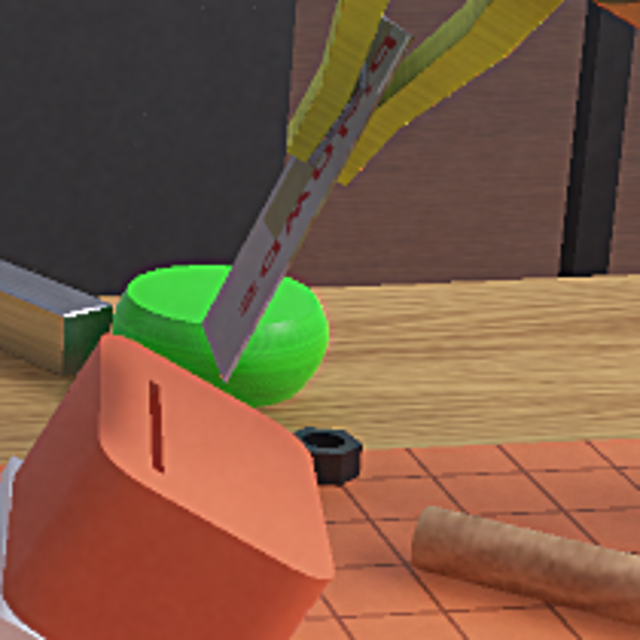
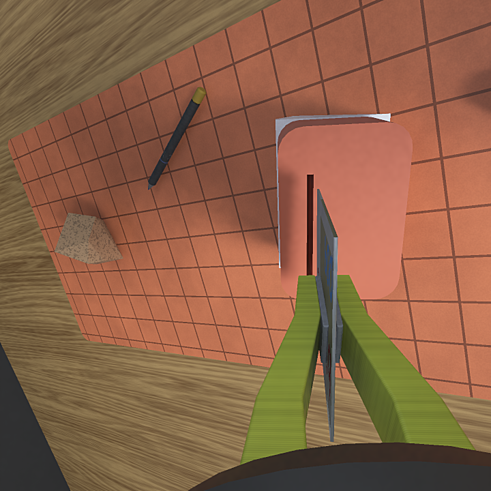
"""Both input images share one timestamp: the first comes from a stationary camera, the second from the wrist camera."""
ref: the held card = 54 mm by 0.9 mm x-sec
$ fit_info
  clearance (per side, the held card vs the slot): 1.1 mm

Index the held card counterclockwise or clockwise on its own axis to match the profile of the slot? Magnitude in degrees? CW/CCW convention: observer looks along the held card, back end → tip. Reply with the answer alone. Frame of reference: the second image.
0 degrees
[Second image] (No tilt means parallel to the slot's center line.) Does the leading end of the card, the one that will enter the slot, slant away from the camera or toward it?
away
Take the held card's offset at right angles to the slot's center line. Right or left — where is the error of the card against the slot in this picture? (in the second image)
Right
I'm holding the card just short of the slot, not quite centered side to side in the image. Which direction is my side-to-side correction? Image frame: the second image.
Leftward.
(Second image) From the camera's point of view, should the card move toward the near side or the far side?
Toward the near side.
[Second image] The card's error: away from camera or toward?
Away from the camera.
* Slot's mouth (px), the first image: [156, 424]
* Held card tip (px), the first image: [213, 352]
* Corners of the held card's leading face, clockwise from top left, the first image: [201, 325], [204, 326], [225, 381], [222, 379]
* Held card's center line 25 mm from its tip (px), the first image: [264, 258]
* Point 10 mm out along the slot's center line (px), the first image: [178, 390]
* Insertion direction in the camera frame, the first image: [-0.49, 0.82, 0.29]
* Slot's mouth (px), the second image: [309, 229]
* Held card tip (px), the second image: [317, 248]
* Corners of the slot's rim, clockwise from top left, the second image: [306, 174], [313, 174], [312, 279], [306, 279]
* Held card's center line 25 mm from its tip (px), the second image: [320, 266]
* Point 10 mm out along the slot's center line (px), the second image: [311, 236]
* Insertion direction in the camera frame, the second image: [0.07, -0.37, 0.93]
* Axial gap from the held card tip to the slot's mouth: 22.6 mm
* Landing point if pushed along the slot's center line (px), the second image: [313, 231]
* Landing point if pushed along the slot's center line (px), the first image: [162, 429]
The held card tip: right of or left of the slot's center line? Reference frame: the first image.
Right
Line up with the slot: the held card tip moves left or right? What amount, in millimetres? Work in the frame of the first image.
1.8 mm left
